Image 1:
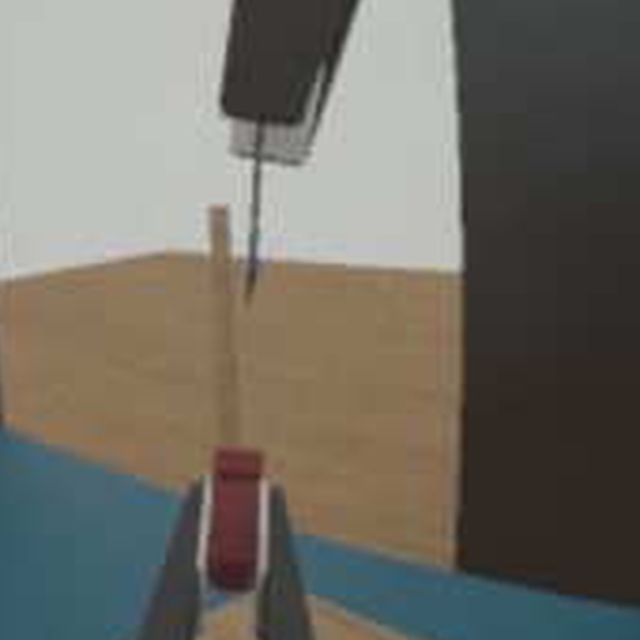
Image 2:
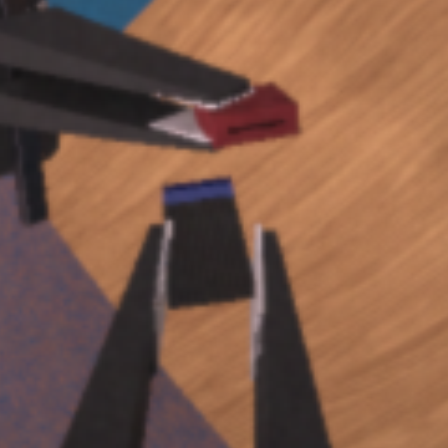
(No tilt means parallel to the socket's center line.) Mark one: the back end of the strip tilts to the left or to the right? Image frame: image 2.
left

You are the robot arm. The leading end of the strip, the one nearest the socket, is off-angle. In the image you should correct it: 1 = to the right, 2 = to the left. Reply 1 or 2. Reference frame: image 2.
2

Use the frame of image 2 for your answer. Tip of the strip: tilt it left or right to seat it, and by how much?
Left by 11°

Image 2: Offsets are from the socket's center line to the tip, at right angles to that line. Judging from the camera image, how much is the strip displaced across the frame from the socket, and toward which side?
24.3 mm toward the left

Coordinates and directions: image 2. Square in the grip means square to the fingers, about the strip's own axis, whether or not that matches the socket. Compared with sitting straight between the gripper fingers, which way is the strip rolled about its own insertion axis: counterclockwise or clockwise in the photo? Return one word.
counterclockwise

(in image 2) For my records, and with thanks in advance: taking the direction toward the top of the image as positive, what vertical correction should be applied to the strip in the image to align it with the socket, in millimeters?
+2.1 mm

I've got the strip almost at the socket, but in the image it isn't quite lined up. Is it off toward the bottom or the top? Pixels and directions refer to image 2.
bottom
